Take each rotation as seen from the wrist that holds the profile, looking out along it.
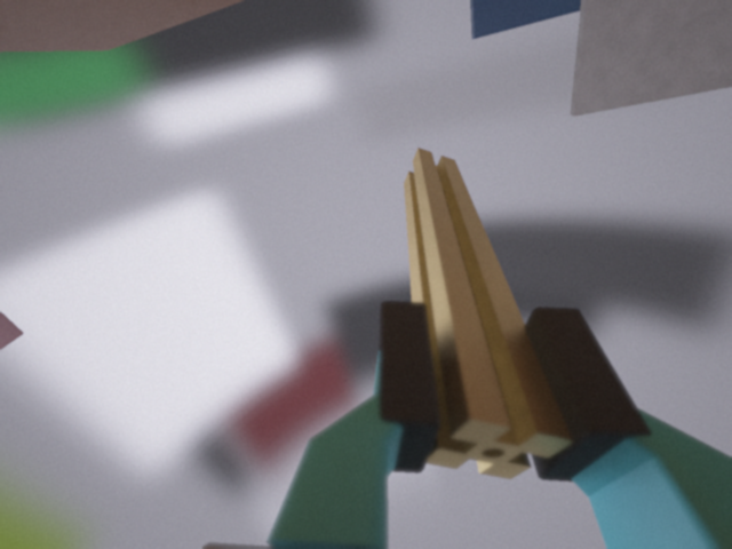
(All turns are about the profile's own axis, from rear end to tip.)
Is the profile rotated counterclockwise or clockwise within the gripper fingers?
Clockwise
